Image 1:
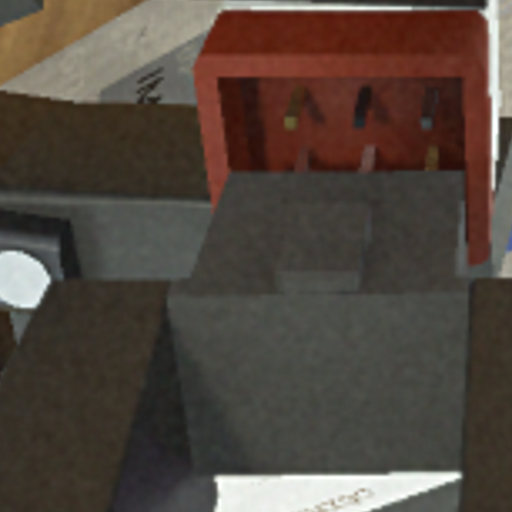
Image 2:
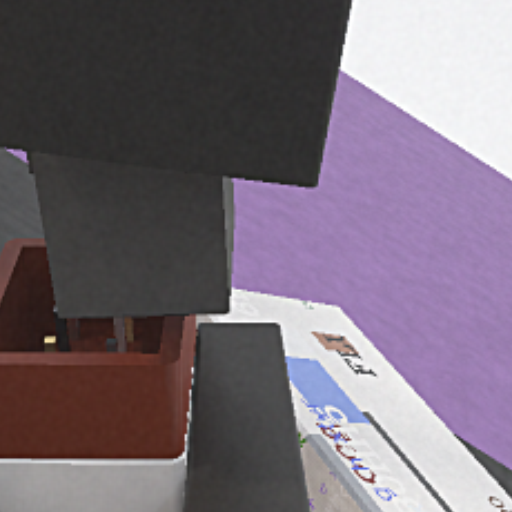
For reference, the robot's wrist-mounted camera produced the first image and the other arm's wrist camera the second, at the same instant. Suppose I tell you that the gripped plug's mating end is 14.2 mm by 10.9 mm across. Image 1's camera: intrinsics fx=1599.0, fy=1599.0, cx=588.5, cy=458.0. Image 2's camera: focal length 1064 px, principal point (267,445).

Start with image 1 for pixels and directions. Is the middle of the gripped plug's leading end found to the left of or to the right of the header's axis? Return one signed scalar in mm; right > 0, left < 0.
1.5
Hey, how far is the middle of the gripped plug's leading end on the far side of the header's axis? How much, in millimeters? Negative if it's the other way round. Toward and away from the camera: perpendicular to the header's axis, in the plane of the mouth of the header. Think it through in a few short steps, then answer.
Image 1: leading end at (353,250), header at (347,164)
Image 2: leading end at (153,267), header at (85,295)
Let g be the gap along the axis, d the offset away from image 1's camera, and s the offset to the right in image 1
s ≈ 1.5 mm
In image 1 it looks 5.1 mm out along the axis: 0.44 g + 0.9 d - 0.01 s = 5.1
In image 2 it looks 1.5 mm out along the axis: 0.87 g - 0.22 d + 0.44 s = 1.5
Solving: g = 2.1 mm, d = 4.6 mm
Answer: 4.6
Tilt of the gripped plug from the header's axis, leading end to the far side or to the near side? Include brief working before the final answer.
If it were straight, the gripped plug would be seen about 29° from end-on
It's seen about 27° from end-on
Its rear end leans 29 - 27 = 2° to the near side, so its leading end points to the far side
Answer: far side
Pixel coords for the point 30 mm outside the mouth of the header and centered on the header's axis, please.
(281,444)
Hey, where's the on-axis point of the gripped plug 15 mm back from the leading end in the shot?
(329,372)
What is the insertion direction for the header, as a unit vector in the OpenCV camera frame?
[-0.02, -0.58, 0.81]
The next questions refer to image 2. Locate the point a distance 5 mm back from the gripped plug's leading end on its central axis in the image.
(146,198)
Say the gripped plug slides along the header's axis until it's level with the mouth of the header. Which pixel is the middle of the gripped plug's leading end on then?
(155,294)
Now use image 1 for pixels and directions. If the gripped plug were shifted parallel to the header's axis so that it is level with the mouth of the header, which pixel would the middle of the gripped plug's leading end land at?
(356,234)
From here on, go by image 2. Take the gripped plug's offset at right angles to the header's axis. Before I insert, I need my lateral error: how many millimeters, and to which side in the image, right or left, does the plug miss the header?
4.8 mm, right
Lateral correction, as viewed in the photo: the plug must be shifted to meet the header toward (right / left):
Left
